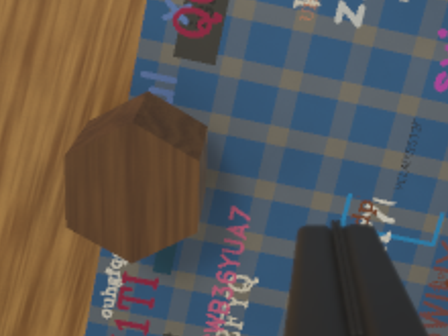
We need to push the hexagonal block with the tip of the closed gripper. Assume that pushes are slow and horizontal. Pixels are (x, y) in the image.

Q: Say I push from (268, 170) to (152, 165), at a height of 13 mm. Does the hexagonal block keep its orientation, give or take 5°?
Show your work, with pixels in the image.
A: In the image, it goes mostly left.
The center of mass is at (140, 174). Projected to the push's height, it's at (143, 167).
The push's line passes through the center of mass.
Pushing left, through the center of mass, slides it with almost no turn.
Answer: Yes.
